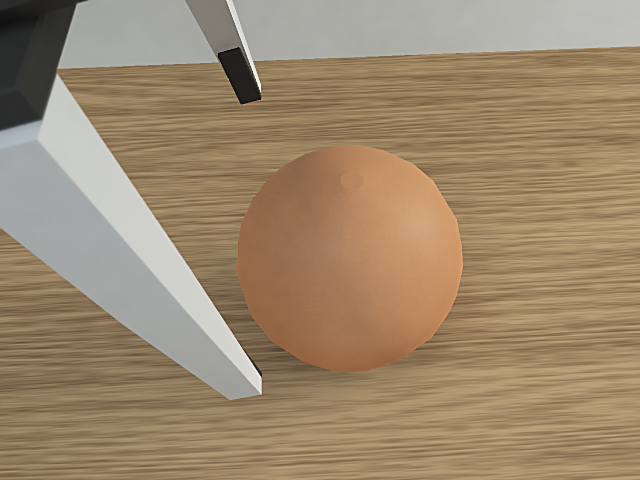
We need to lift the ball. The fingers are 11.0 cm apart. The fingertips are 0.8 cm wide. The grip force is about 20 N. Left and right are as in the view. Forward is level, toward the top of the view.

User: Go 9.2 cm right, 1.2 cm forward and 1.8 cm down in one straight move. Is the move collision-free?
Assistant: Yes.
